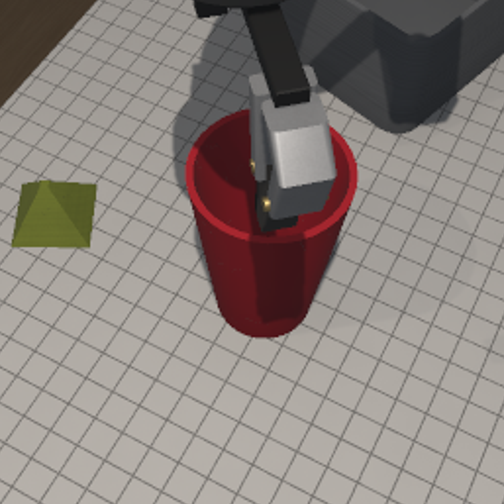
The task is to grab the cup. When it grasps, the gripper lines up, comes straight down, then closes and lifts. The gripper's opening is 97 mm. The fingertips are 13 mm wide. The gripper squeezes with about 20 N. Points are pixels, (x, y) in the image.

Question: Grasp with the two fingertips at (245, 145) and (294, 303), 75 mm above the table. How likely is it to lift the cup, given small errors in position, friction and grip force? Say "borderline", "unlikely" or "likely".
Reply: likely
